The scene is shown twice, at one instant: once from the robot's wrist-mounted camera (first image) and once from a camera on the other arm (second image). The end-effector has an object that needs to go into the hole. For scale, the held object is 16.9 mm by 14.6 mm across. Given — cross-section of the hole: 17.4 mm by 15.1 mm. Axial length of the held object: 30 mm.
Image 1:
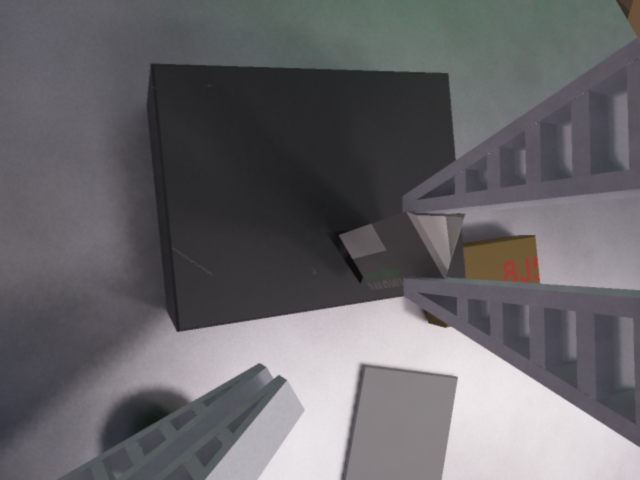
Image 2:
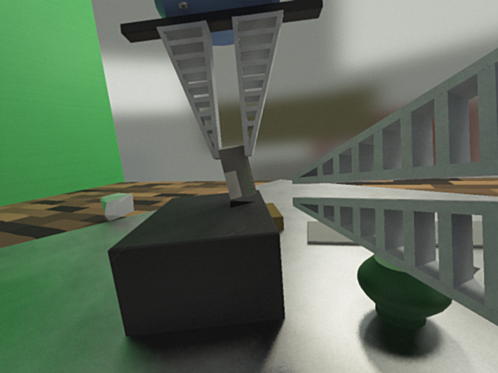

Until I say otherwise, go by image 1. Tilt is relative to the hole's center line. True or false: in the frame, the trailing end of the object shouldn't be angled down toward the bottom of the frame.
False

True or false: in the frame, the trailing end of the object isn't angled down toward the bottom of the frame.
True

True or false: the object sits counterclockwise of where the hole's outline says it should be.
False.

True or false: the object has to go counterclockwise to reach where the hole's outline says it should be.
True.

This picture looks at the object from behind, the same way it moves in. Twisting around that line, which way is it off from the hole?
Clockwise.

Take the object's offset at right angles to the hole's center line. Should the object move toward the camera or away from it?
toward

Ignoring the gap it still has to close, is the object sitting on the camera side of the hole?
No

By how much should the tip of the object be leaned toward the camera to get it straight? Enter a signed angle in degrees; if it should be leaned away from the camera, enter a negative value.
-7°

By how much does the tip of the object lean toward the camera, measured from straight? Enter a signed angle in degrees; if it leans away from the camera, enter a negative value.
7°

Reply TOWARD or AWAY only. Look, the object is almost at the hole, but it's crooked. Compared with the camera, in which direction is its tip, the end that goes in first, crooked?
TOWARD

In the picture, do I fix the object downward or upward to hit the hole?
Fix it upward in the picture.

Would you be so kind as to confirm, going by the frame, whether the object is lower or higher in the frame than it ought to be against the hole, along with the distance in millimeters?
Lower, 1.6 mm
